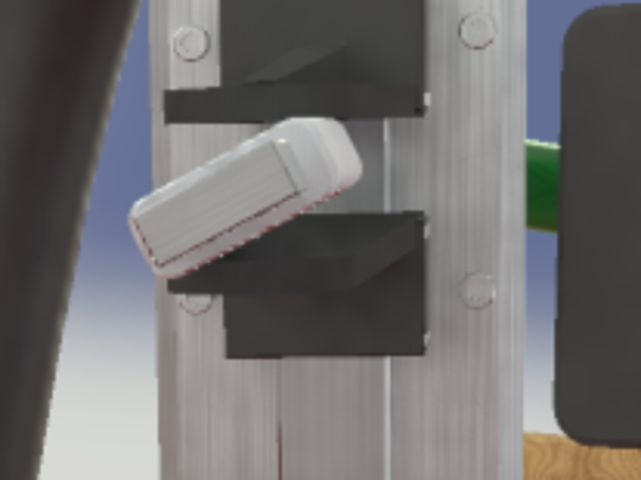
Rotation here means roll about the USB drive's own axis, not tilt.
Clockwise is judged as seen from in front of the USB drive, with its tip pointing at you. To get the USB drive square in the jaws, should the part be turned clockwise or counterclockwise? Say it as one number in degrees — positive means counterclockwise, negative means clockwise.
-26.4
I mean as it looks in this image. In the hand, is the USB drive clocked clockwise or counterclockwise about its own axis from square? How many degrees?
Counterclockwise, 26.4 degrees
